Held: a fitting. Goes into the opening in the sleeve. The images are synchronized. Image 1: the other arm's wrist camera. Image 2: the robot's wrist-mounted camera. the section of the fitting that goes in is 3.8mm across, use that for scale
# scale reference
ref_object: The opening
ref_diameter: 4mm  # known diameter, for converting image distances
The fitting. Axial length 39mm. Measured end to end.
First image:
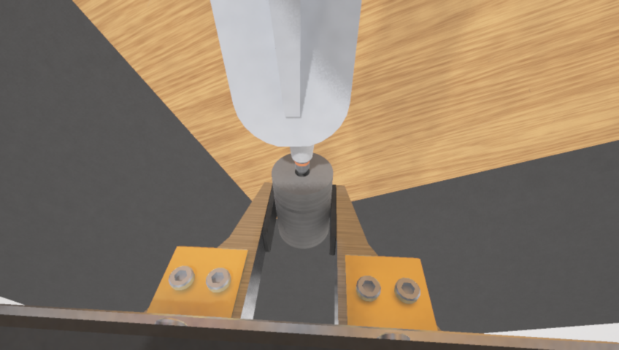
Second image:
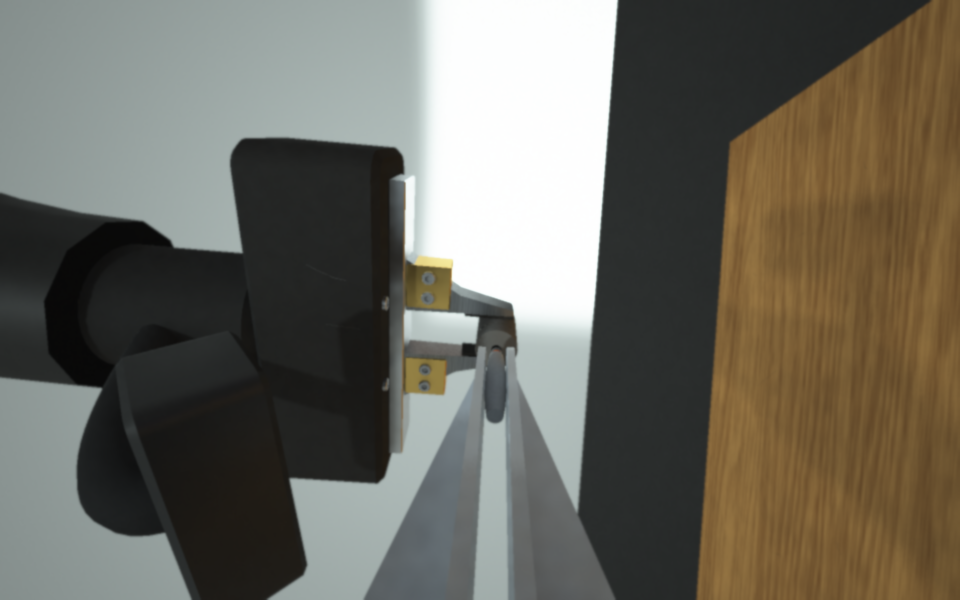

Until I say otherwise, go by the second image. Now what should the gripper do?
It's lined up and straight, so guide it straight in.
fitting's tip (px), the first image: (302, 171)
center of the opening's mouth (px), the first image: (302, 171)
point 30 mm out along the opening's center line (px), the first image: (299, 59)
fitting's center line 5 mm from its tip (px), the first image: (302, 156)
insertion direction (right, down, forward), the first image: [0.00, 0.71, 0.71]
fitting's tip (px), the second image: (496, 349)
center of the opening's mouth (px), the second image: (496, 349)
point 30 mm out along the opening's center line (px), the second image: (495, 397)
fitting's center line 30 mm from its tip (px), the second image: (495, 397)
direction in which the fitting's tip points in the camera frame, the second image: [0.05, -0.38, 0.92]
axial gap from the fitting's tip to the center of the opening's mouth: 0 mm
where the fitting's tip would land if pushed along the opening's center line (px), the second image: (496, 349)
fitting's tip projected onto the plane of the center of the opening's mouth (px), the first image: (302, 171)
